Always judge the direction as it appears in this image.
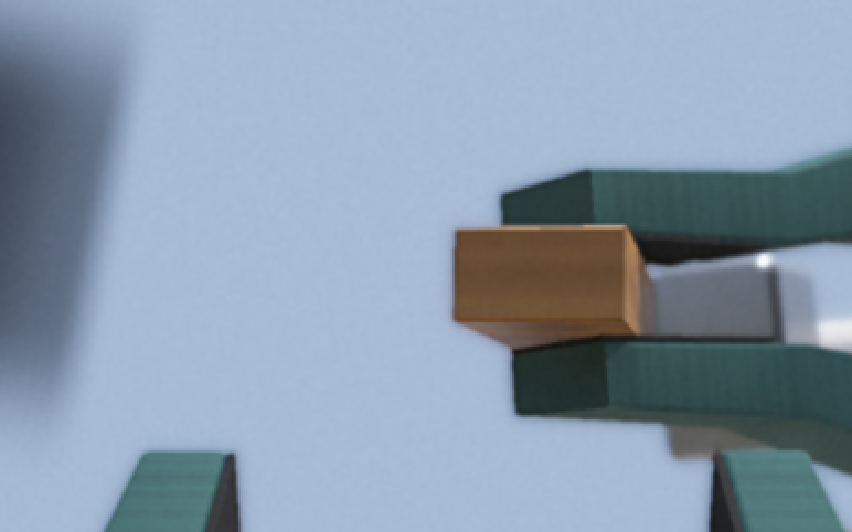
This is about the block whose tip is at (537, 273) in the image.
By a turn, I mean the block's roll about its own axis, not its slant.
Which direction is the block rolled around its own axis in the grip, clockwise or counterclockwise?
clockwise
